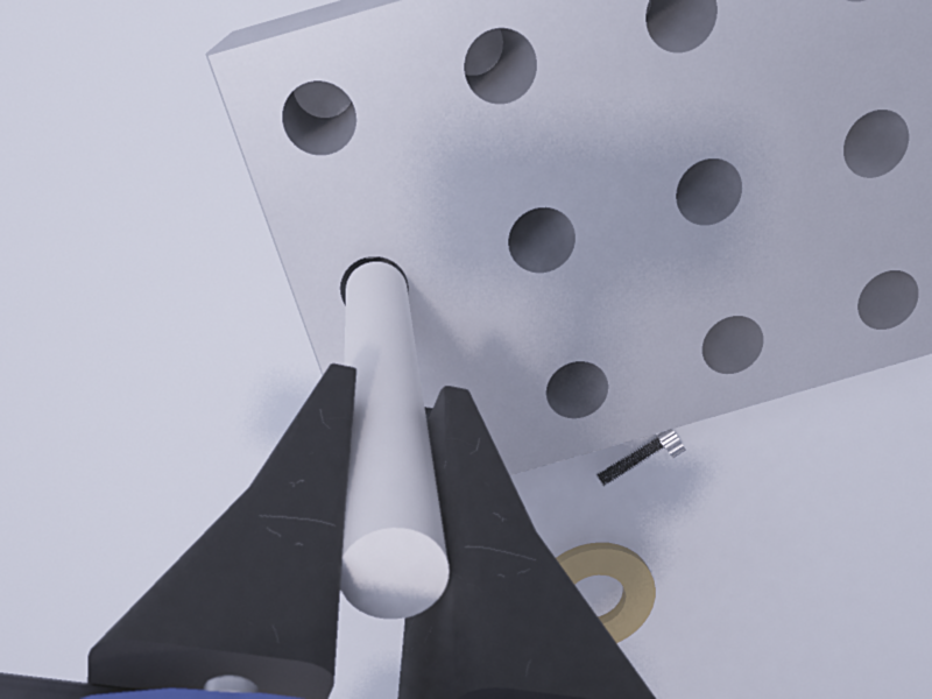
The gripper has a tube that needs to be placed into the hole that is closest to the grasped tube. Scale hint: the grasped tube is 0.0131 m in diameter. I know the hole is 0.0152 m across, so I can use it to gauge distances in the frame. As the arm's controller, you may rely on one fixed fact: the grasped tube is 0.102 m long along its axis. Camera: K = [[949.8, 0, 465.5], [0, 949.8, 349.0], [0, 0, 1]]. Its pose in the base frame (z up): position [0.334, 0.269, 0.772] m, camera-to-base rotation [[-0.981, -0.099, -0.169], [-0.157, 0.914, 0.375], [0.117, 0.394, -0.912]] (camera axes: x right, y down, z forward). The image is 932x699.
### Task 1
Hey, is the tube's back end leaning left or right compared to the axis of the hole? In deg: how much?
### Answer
Left, 1°
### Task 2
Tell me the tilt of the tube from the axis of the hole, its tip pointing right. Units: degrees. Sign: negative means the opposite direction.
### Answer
+1
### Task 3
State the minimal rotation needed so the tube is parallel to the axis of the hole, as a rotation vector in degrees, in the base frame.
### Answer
[0, -1, 0]
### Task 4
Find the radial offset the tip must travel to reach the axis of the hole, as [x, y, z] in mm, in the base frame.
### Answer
[0.2, 1.1, 0.0]
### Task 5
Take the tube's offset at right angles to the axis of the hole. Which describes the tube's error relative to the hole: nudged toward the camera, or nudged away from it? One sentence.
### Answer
It's nudged toward the camera.
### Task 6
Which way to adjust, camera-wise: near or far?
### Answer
Far.
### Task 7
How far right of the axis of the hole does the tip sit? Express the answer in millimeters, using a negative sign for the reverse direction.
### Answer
+0.4
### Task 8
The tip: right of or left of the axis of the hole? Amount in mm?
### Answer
Right, 0.4 mm
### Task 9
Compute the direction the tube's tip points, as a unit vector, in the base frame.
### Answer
[-0.01, 0.00, -1.00]
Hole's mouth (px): (374, 288)
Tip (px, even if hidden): (376, 289)
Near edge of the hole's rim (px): (371, 256)
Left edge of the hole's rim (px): (339, 291)
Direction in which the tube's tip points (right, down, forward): [-0.11, -0.39, 0.92]
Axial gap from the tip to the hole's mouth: 3.4 mm
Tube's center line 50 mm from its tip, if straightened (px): (385, 389)
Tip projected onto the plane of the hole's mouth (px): (376, 284)
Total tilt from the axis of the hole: 1°
